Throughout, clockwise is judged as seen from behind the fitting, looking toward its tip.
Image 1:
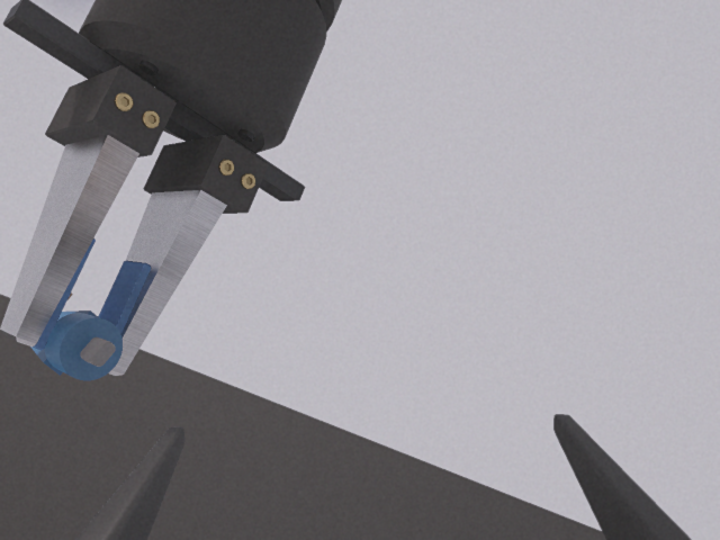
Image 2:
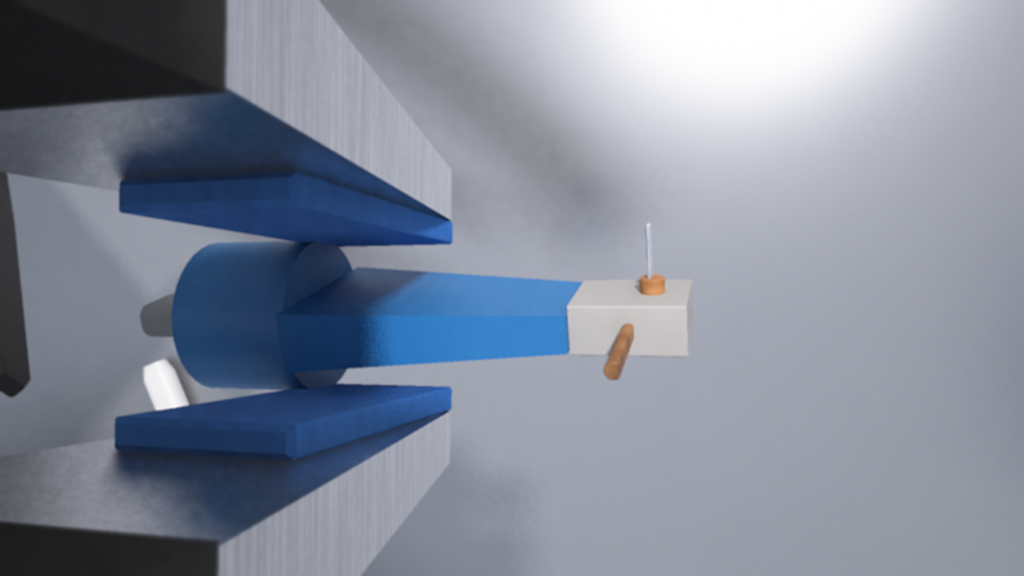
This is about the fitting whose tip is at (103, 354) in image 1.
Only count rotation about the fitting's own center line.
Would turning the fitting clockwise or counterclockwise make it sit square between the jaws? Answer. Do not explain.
Clockwise
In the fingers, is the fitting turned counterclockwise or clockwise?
Counterclockwise
